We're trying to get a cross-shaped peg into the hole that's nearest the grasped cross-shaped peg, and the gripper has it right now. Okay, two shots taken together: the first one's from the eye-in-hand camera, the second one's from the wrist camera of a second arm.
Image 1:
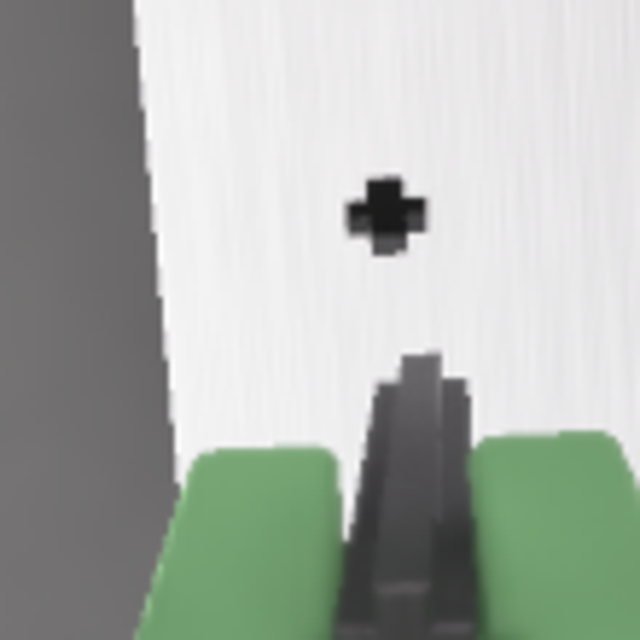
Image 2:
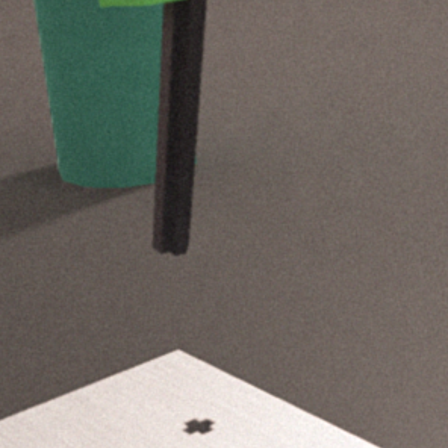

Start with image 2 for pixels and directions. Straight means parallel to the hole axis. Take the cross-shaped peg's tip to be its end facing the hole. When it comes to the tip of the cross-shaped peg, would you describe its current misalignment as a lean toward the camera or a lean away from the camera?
Away

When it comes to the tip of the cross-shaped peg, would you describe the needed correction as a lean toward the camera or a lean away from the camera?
Toward

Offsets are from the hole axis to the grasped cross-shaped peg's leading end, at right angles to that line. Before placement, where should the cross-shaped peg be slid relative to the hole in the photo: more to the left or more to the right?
It should be slid more to the right.

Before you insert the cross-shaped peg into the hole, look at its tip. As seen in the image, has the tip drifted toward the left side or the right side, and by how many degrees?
The left side, 8 degrees

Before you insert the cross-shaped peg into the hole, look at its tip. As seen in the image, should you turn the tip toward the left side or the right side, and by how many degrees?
The right side, 8 degrees
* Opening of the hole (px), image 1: (387, 217)
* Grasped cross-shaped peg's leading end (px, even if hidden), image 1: (423, 398)
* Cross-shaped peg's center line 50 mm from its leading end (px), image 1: (413, 549)
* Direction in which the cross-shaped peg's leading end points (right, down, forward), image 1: [0.07, -0.04, 1.00]
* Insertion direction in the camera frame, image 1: [0.03, -0.23, 0.97]
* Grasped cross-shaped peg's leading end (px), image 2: (170, 248)
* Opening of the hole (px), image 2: (198, 425)
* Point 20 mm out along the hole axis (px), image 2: (192, 344)
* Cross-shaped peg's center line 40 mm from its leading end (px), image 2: (183, 37)
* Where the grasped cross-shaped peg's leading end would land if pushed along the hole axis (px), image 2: (186, 426)
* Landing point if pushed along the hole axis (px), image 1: (413, 233)
